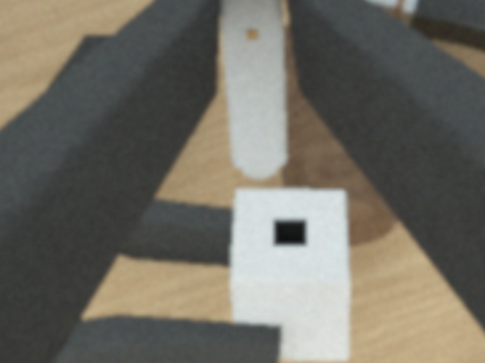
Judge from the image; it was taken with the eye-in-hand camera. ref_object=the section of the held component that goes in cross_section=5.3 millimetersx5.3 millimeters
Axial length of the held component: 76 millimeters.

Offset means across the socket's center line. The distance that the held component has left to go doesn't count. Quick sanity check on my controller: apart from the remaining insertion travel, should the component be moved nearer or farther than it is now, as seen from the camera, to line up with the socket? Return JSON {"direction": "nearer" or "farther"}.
{"direction": "farther"}

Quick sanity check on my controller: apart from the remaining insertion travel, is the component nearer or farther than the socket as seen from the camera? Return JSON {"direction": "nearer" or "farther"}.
{"direction": "nearer"}
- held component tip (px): [260, 173]
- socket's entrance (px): [289, 232]
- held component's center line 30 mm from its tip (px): [252, 26]
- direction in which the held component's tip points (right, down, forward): [0.06, 0.79, 0.61]
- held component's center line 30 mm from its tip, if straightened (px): [252, 26]
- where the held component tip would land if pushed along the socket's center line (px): [265, 256]
